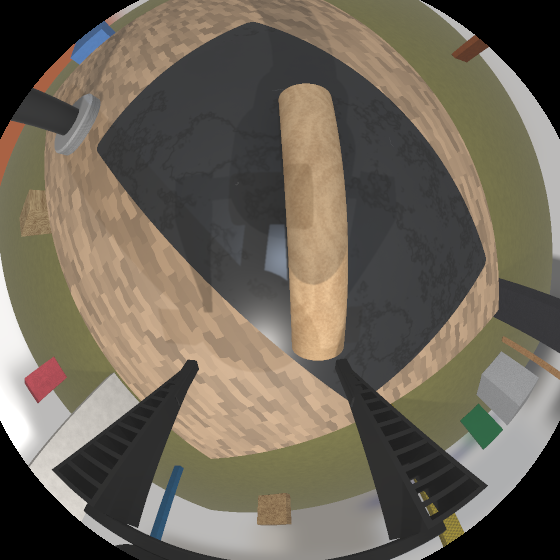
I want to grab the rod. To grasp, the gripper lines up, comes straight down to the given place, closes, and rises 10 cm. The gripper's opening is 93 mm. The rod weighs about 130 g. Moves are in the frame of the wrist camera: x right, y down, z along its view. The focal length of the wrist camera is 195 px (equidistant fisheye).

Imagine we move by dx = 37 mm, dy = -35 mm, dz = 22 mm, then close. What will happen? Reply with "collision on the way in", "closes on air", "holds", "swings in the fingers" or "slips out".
holds

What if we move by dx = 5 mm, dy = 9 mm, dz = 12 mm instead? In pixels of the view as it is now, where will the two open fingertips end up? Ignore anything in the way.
(212, 369) and (336, 367)

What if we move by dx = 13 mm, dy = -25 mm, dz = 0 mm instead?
(213, 331) and (356, 327)
